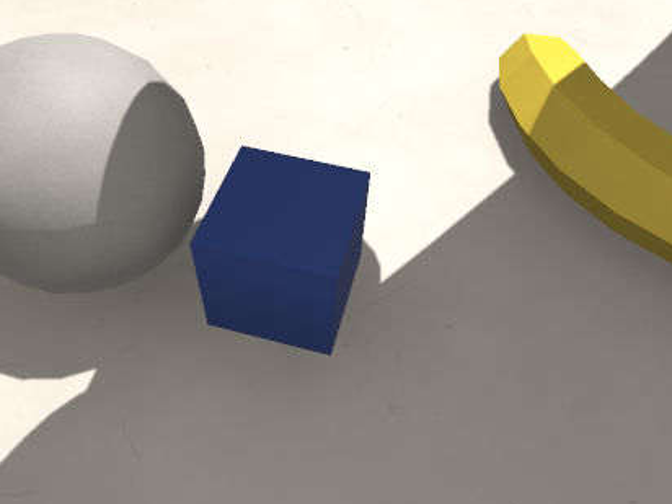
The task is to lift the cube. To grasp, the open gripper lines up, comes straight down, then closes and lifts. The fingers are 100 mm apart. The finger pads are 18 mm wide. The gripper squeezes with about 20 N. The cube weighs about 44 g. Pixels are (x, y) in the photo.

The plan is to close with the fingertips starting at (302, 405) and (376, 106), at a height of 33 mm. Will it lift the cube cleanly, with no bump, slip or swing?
Yes
